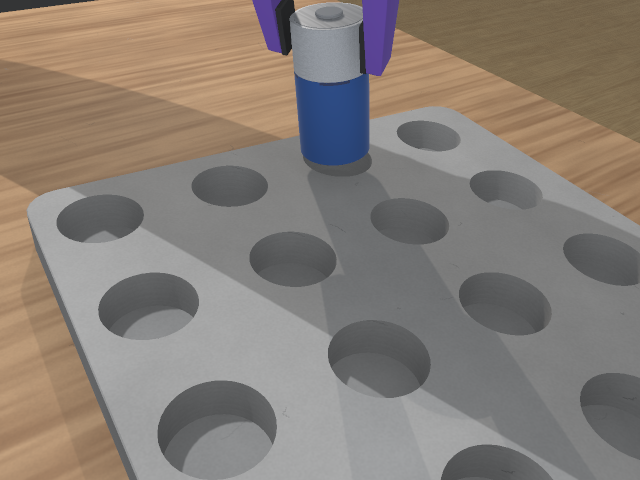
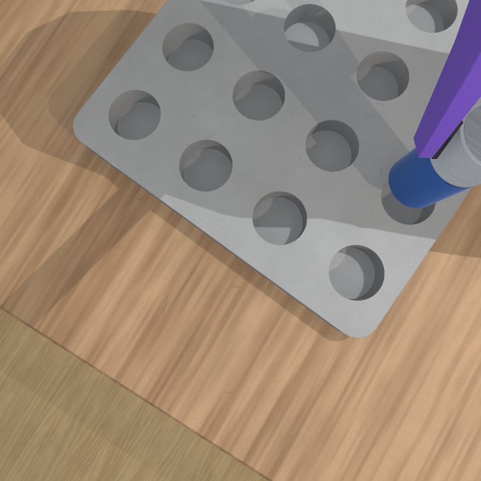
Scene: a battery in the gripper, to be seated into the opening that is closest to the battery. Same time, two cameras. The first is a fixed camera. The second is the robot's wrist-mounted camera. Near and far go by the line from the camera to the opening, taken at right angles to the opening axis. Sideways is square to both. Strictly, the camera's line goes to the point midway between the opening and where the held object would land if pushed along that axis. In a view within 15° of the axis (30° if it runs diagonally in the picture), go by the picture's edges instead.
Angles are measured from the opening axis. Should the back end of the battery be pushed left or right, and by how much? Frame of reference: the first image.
Right, 7°
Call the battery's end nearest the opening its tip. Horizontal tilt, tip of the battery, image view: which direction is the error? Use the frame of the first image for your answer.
Right
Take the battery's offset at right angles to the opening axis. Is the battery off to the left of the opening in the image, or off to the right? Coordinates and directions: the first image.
It's off to the left.
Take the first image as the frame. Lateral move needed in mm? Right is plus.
1.3 mm
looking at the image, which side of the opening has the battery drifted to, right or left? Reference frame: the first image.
left
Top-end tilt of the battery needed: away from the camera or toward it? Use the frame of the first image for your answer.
The top end needs tilting 2° away from the camera.
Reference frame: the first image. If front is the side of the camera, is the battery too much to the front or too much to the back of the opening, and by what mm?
Too much to the front, 5.7 mm.
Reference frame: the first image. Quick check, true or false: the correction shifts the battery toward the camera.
False
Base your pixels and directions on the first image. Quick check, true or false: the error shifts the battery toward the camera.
True
